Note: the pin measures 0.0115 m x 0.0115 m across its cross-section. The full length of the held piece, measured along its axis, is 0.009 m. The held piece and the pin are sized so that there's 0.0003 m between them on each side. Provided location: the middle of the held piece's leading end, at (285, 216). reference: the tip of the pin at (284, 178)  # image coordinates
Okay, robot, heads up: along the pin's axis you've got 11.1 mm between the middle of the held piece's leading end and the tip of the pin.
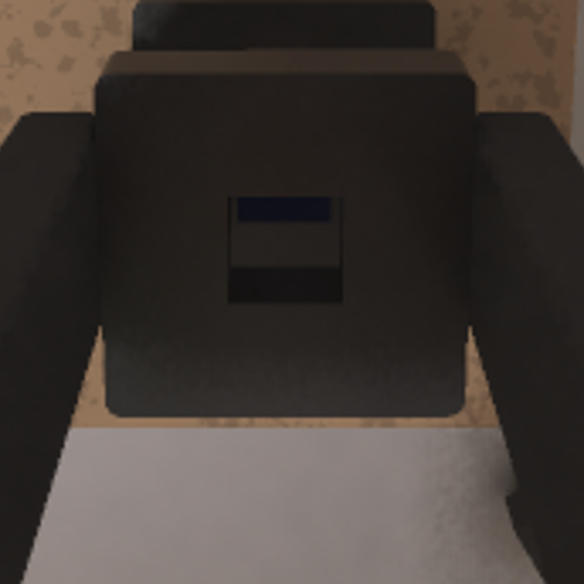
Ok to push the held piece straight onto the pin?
Yes. It's lined up and straight, so slide it straight on.
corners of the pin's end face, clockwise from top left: (236, 133), (332, 133), (331, 223), (237, 223)
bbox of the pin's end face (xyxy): [236, 133, 332, 223]
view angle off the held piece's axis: 24°
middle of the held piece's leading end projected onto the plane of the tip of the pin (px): (284, 177)
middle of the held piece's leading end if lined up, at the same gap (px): (284, 217)
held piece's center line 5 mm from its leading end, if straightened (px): (285, 235)
